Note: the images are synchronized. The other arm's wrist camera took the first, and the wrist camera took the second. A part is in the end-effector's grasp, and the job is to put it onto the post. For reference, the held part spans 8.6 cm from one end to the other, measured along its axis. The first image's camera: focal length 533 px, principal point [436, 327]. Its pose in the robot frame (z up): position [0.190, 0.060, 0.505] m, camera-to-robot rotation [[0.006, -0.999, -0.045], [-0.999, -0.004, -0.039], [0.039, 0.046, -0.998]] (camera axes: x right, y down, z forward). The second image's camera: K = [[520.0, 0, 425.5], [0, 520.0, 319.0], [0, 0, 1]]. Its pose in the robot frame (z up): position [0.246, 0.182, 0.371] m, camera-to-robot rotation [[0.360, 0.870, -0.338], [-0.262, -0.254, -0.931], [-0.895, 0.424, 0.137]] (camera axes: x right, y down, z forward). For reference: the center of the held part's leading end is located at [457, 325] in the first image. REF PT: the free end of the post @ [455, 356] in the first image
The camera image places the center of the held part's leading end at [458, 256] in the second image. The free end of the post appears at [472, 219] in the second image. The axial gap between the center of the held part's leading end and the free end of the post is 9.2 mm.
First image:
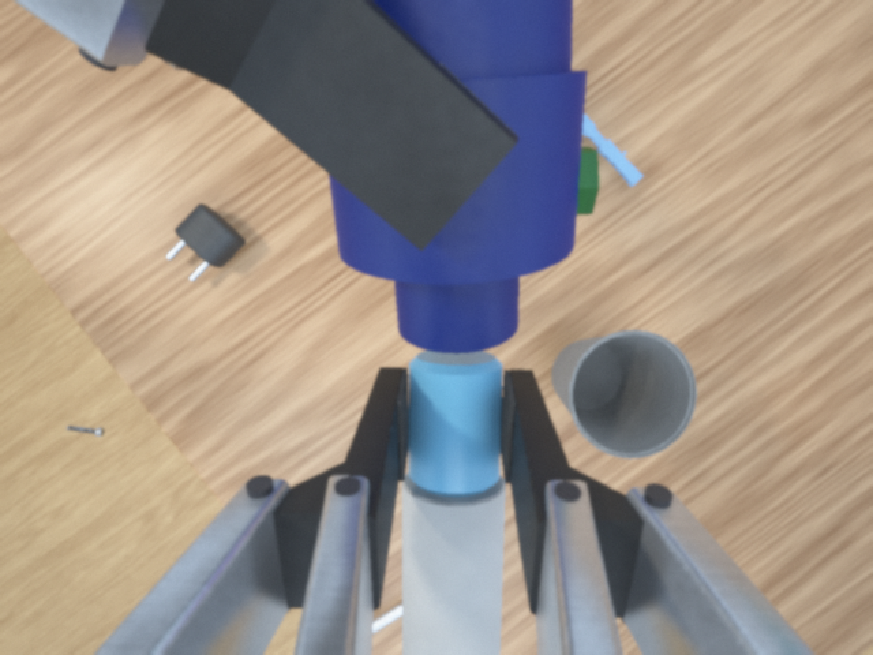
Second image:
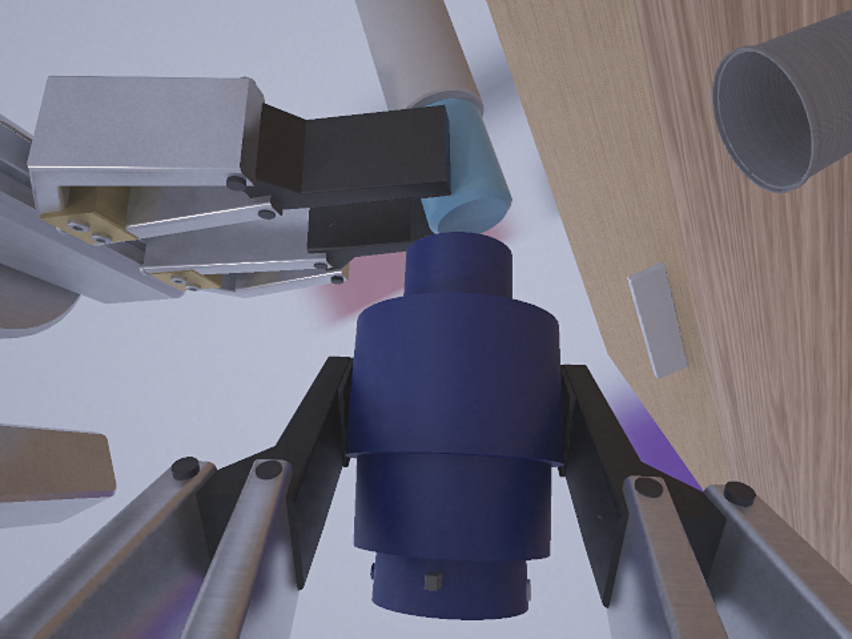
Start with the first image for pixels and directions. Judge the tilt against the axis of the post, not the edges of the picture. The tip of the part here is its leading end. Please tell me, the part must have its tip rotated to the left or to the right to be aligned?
To the left.
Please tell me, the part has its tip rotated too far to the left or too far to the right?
Too far to the right.
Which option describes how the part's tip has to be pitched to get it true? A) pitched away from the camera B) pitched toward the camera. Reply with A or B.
B
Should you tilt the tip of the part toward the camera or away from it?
toward
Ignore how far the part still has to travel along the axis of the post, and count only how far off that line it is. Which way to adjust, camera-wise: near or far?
Far.
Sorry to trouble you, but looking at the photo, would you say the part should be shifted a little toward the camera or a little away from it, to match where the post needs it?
away
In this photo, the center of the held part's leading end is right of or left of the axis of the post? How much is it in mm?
0 mm
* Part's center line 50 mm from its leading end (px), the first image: [451, 104]
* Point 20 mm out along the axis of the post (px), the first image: [457, 279]
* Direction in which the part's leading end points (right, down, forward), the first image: [0.04, 0.90, 0.44]
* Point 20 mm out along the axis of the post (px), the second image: [494, 282]
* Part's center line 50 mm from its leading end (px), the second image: [453, 440]
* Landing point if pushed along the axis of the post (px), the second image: [449, 228]
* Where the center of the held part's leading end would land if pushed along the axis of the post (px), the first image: [457, 362]
